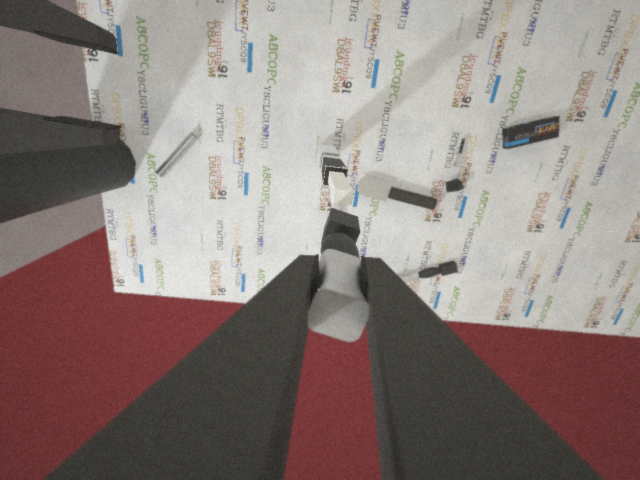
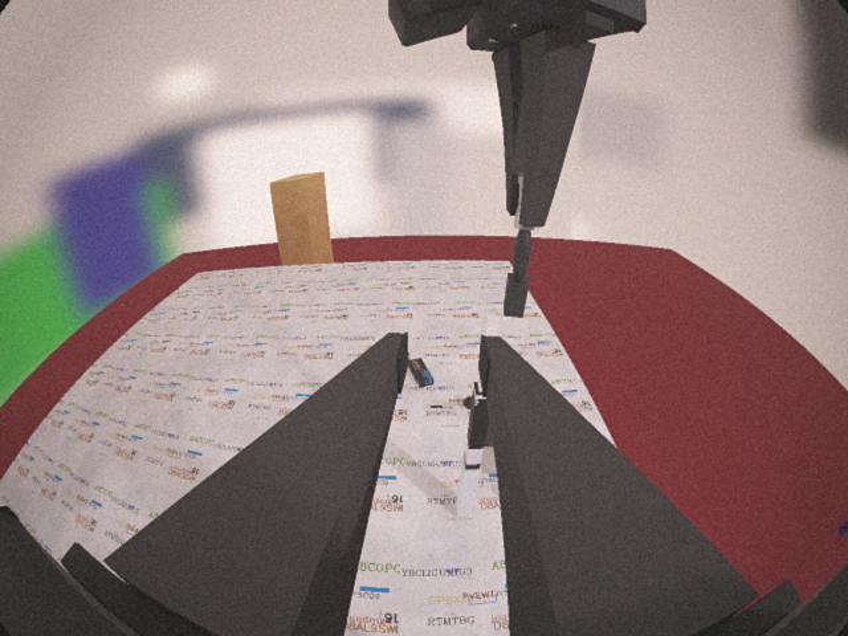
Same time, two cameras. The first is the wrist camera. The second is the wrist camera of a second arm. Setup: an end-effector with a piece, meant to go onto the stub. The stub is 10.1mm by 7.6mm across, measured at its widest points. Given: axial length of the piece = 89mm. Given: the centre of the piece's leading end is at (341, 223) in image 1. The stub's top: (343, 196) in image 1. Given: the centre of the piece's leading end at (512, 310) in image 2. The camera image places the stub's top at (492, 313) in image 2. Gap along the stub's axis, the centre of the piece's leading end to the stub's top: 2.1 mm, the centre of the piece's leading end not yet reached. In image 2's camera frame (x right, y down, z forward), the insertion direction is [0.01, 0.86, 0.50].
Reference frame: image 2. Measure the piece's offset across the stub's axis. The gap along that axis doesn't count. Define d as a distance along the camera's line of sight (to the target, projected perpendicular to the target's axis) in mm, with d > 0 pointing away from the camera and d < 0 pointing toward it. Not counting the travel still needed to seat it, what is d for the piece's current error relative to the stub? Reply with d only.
4
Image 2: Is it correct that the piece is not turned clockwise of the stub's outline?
No
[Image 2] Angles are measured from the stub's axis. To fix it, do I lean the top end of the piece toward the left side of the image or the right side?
Left side
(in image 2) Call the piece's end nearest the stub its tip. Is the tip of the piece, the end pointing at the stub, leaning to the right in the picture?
No
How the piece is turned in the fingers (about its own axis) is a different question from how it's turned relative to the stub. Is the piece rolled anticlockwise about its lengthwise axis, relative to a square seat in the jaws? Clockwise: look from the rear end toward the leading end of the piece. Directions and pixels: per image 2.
No
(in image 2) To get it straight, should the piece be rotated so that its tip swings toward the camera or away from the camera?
Toward the camera
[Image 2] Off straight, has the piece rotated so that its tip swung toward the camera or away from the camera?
Away from the camera
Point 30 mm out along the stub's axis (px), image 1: (349, 211)
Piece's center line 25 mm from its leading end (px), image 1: (340, 238)
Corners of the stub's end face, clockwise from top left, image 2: (485, 310), (496, 310), (499, 317), (488, 317)
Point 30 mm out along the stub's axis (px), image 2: (496, 271)
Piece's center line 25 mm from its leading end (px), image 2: (518, 277)
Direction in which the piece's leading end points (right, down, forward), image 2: [0.01, 0.82, 0.58]
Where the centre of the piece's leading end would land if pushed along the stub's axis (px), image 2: (512, 313)
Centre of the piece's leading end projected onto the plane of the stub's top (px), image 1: (340, 221)
